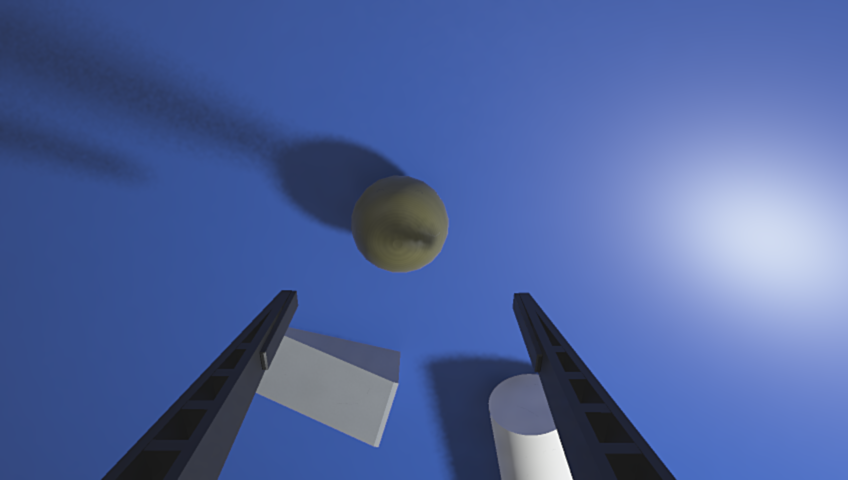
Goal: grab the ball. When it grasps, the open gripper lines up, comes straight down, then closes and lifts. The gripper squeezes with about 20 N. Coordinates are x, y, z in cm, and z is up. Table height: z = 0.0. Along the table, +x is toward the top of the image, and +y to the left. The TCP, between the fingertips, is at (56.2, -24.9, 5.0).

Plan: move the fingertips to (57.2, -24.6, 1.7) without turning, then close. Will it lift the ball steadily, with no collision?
Yes.

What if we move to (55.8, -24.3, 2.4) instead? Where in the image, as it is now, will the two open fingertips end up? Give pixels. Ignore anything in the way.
(301, 269) and (481, 271)

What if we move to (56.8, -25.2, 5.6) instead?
(302, 291) and (530, 293)

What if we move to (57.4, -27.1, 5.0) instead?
(373, 261) and (596, 264)

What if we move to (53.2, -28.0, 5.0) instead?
(406, 381) and (601, 383)

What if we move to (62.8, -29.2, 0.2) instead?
(444, 48) and (632, 51)

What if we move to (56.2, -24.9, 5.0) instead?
(297, 298) and (512, 300)

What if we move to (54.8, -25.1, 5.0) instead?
(309, 340) and (514, 341)

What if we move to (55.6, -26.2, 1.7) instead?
(360, 265) and (531, 266)
